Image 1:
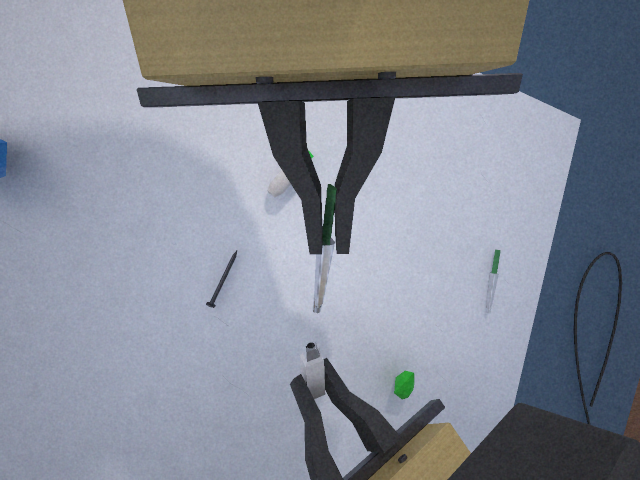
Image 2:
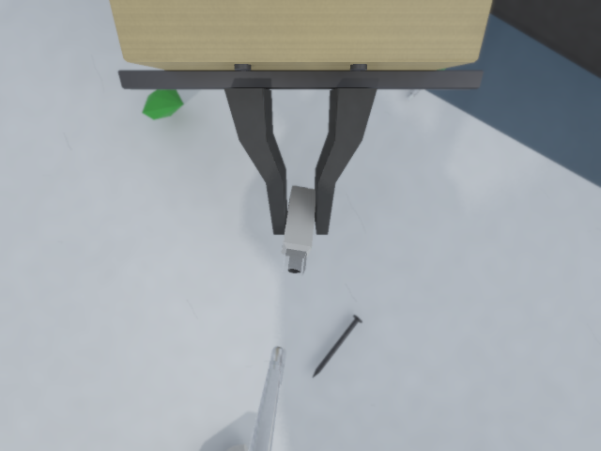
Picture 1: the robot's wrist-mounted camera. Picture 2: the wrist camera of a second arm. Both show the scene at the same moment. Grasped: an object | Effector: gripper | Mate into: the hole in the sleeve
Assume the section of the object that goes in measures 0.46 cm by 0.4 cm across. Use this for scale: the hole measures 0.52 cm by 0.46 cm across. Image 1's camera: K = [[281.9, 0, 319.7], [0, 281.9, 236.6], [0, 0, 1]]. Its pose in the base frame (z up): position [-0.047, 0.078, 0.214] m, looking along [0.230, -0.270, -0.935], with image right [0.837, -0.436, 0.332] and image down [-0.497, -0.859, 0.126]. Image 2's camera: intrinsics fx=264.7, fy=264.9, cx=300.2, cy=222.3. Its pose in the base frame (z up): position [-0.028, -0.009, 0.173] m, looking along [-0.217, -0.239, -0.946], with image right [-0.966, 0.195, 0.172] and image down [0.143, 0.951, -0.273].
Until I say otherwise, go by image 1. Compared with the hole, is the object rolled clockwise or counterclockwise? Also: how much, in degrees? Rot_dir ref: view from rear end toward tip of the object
Can't tell exactly from this view: probably between 13° clockwise and 23° counterclockwise. I'd look again from closer, or from another side.
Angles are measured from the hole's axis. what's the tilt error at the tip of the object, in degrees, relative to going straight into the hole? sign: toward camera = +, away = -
-7°
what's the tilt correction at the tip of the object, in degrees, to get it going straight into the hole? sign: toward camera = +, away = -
+7°
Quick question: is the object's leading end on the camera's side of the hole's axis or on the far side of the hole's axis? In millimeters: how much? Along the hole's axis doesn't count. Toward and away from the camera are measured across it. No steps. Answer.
Camera's side, 5 mm
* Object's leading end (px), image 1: (317, 311)
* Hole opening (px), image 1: (310, 345)
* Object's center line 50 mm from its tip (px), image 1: (327, 226)
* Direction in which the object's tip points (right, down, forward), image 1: [-0.09, 0.85, 0.52]
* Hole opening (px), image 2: (293, 271)
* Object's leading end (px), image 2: (278, 348)
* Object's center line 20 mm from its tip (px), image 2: (264, 427)
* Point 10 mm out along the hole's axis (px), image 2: (290, 296)
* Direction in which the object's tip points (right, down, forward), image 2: [0.14, -0.73, 0.67]
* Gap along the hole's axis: 29 mm
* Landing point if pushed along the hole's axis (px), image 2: (289, 263)
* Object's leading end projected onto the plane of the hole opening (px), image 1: (319, 352)
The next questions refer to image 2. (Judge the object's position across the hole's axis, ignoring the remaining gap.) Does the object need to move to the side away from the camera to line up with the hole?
Yes
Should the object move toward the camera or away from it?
away
